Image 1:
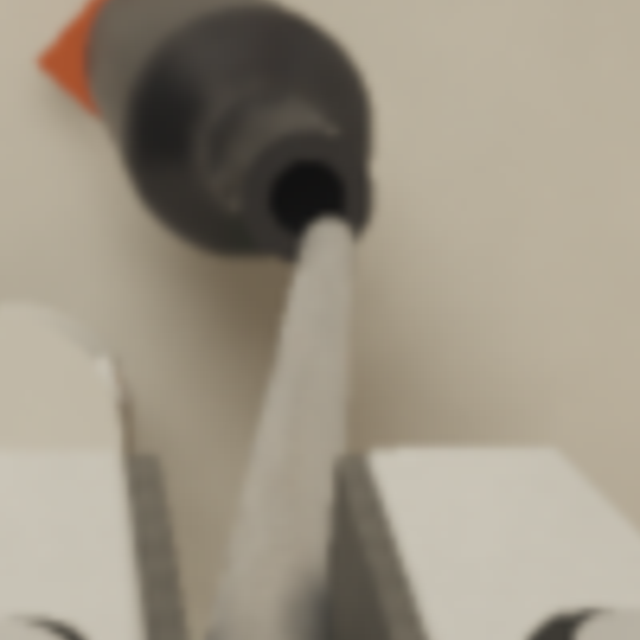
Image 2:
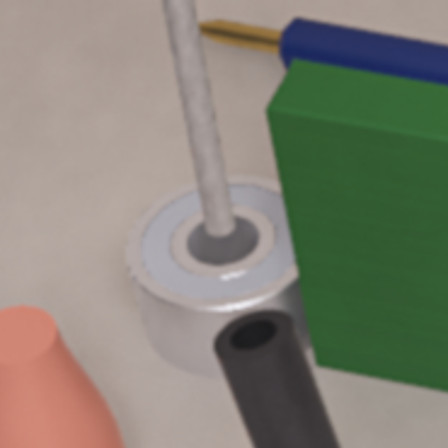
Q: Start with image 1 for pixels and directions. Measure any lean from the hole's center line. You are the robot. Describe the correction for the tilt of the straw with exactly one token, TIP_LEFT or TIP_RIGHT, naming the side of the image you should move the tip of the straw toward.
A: TIP_LEFT

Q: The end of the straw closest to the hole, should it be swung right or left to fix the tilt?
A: It should be swung left.

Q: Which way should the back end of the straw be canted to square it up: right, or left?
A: It should be canted right.

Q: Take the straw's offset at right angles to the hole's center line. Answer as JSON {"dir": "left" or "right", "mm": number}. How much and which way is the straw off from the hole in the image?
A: {"dir": "left", "mm": 1}

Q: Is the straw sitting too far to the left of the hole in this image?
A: Yes

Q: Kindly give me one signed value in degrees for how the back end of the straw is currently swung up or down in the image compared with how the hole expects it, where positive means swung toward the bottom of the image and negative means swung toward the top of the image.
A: -4°

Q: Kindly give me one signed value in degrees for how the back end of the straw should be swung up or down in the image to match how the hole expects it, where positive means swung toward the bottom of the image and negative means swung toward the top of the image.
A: +4°

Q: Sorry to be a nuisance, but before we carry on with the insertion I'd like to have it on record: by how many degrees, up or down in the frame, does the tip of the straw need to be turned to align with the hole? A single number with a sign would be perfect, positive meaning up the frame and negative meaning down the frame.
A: +4°

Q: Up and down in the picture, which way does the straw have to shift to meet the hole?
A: Up
